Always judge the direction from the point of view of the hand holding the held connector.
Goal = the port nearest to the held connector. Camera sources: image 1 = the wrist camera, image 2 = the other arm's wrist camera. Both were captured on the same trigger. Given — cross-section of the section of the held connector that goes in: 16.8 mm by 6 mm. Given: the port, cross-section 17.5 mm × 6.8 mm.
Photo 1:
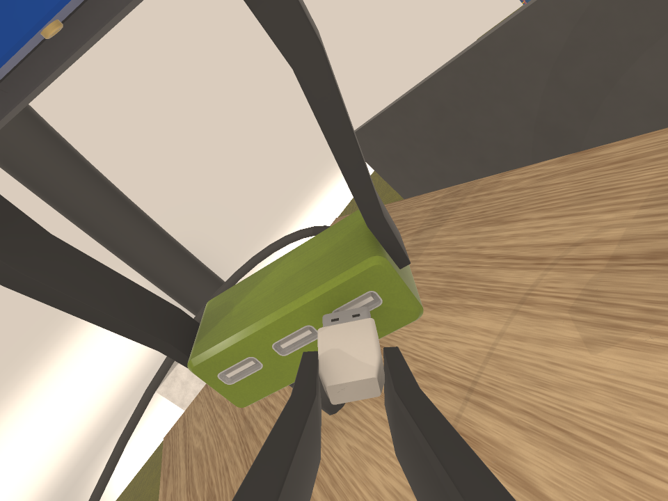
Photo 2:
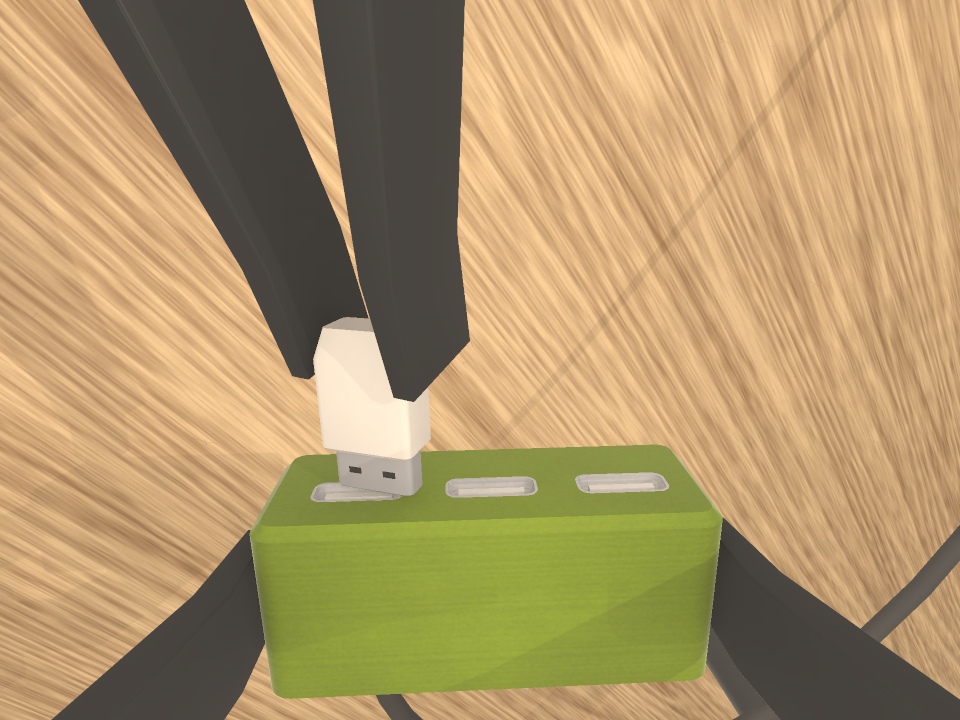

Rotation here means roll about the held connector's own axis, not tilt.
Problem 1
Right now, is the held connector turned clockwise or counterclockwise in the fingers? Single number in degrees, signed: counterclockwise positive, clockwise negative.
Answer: 10
